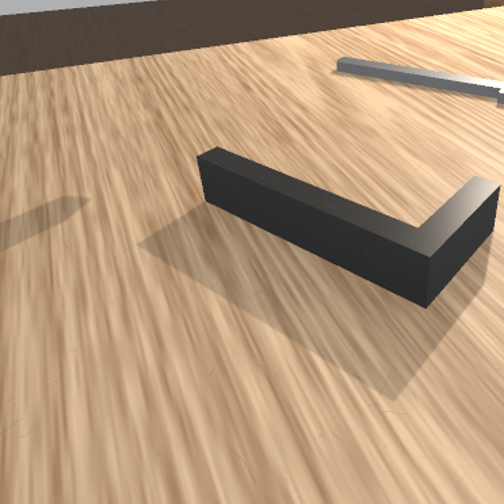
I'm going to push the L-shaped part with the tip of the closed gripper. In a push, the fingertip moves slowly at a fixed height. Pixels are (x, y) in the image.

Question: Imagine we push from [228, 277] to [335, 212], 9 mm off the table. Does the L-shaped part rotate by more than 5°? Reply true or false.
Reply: true
